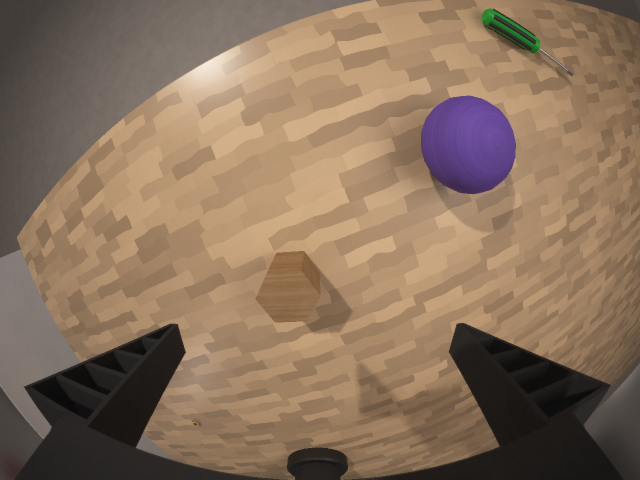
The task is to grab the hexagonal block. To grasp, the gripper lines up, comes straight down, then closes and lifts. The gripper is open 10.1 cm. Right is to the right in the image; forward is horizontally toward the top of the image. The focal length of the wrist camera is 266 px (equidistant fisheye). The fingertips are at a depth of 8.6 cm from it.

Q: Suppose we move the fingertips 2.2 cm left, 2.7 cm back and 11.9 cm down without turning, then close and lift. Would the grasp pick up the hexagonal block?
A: Yes.

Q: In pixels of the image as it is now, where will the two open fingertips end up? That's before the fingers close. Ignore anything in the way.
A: (228, 278) and (352, 279)

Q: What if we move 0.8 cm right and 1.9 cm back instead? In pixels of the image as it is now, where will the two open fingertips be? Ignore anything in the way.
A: (211, 377) and (458, 371)

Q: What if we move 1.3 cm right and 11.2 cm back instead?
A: (257, 476) and (418, 469)

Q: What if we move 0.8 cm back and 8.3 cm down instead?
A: (240, 275) and (394, 275)

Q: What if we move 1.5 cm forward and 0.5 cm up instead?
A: (165, 311) and (468, 311)
